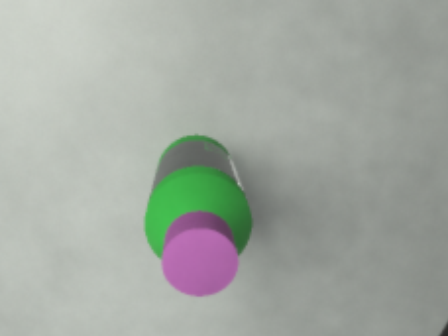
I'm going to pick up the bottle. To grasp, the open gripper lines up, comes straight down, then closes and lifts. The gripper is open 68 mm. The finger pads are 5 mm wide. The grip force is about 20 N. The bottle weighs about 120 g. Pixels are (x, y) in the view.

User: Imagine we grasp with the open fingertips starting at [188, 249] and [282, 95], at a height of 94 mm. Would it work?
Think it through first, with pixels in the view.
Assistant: Way in: a finger hits the bottle at [187, 286].
Answer: No
